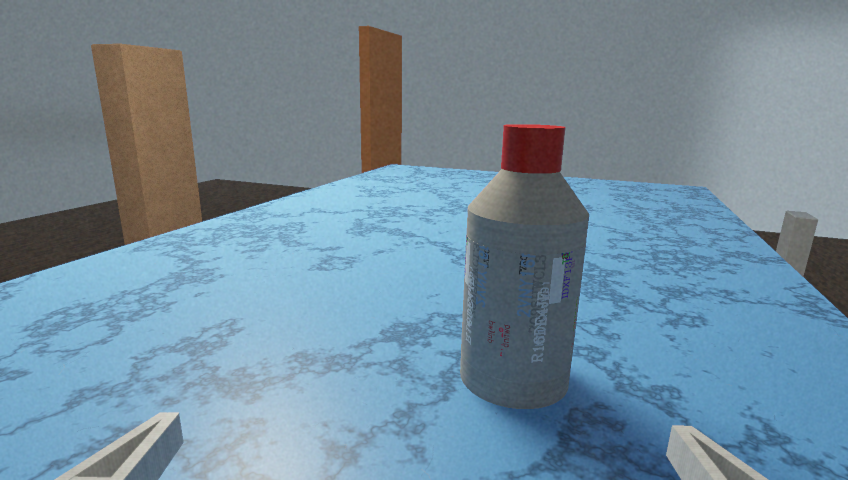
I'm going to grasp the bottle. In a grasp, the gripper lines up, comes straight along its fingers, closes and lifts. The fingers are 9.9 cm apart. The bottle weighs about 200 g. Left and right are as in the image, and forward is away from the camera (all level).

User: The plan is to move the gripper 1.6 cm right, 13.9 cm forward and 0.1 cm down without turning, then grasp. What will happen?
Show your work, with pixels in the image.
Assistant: Open fingertips: (354, 239) and (560, 243)
Their height above the table: 7.8 cm
Way in: a finger hits the bottle at (570, 247).
Answer: A finger hits the bottle on the way in.
